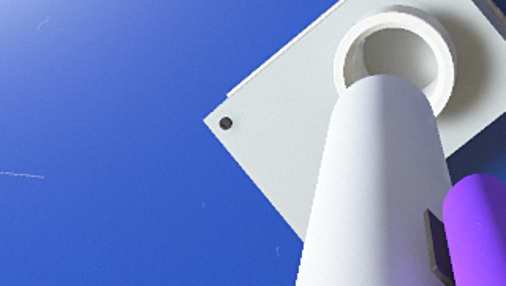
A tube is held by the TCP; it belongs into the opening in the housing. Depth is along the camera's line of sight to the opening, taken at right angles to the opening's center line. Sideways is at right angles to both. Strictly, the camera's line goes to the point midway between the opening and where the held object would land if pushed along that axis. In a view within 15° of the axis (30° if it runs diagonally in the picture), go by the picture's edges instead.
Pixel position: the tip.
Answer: (383, 126)

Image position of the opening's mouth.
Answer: (393, 72)

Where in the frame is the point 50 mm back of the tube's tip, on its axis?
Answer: (384, 200)

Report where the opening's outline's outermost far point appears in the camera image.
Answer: (376, 112)

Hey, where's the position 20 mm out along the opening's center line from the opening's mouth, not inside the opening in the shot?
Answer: (385, 91)

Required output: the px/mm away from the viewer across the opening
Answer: 3.2

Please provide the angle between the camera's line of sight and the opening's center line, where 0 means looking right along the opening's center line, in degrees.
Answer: 16 degrees

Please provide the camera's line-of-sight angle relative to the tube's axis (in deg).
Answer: 16 degrees

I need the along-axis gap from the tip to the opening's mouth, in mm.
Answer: 45.2 mm

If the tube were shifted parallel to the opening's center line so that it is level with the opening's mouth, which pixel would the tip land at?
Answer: (403, 78)

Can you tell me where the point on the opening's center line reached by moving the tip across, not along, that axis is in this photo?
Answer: (371, 119)

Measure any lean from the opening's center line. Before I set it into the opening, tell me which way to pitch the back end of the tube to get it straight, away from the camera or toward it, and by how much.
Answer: Away from the camera by 6°

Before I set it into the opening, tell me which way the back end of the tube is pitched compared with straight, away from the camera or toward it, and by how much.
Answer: Toward the camera by 6°

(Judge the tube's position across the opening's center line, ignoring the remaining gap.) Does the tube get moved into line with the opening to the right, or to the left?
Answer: left

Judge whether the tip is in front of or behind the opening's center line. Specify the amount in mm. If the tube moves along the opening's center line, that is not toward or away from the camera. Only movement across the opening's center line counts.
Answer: behind, 0.4 mm
